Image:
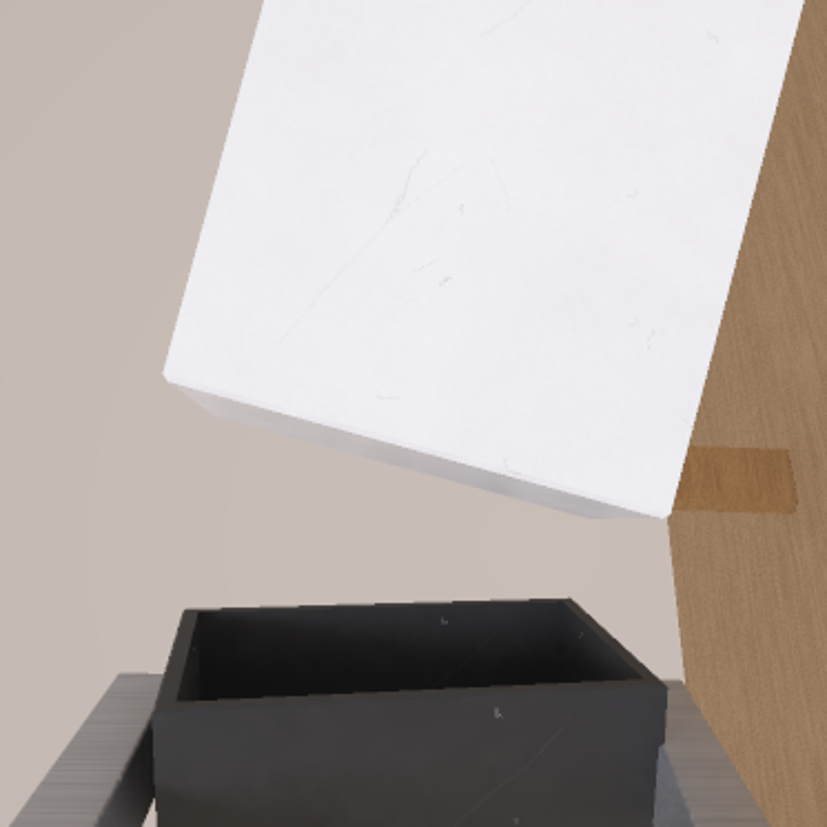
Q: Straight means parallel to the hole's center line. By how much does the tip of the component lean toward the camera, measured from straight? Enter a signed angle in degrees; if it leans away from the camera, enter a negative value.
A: 11°

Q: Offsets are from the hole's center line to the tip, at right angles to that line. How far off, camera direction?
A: 11 mm too close to the camera.

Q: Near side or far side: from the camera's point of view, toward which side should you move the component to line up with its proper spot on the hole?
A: Far side

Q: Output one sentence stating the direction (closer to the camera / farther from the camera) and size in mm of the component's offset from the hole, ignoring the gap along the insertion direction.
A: The component is 11 mm closer to the camera.

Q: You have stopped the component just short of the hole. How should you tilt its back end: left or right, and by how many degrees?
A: Left, 14°

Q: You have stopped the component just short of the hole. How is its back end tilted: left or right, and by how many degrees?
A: Right, 14°

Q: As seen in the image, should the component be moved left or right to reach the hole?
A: Left

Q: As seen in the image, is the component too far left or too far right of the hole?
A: Too far right

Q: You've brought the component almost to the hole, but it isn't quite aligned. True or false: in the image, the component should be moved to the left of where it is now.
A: True
